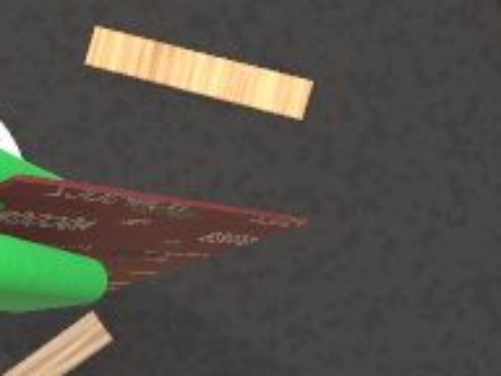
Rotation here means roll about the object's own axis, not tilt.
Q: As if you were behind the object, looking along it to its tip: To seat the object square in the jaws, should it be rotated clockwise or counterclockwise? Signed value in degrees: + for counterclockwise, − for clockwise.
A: -8
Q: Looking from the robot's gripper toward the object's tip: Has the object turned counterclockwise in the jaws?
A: Yes
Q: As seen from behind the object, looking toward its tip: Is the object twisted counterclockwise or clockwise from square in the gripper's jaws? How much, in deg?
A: 8° counterclockwise
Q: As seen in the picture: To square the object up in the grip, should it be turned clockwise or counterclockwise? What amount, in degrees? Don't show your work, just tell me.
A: 8° clockwise
